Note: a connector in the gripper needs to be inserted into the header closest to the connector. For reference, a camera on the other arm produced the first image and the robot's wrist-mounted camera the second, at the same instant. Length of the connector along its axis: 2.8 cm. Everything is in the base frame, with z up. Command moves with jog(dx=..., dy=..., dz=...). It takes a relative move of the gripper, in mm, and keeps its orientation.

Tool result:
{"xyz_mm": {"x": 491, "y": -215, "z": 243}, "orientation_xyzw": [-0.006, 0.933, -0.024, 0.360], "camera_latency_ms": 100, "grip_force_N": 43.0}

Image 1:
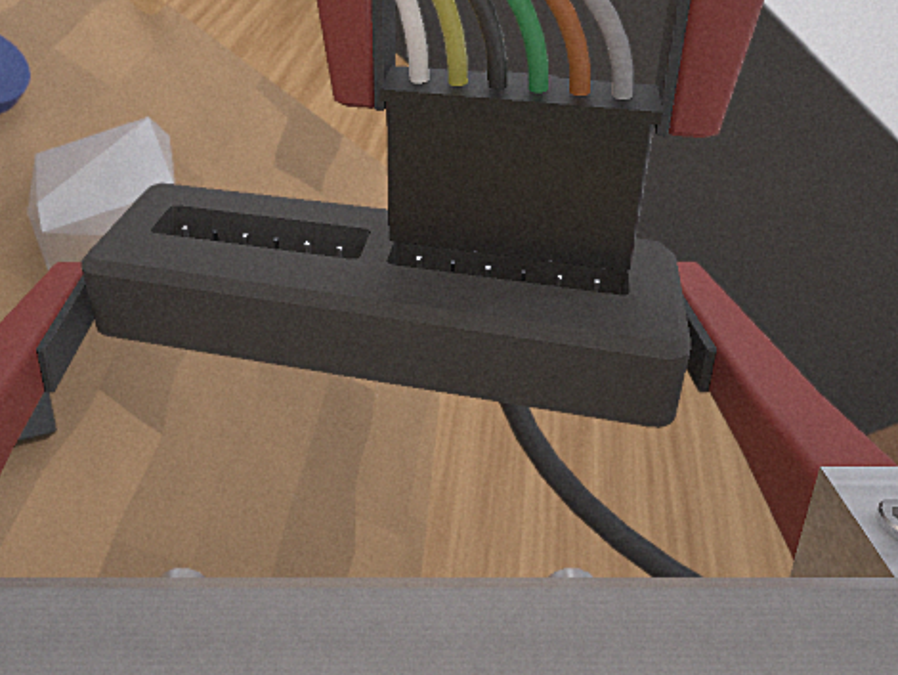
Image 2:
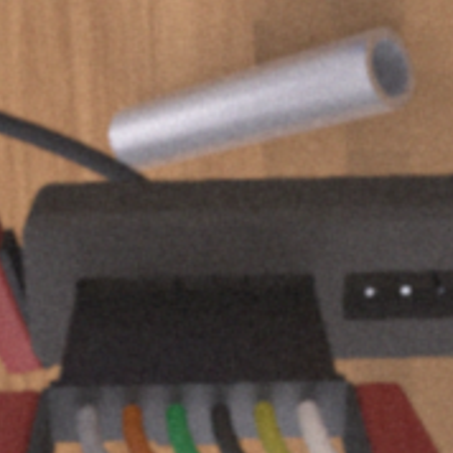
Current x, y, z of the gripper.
{"x": 491, "y": -215, "z": 243}
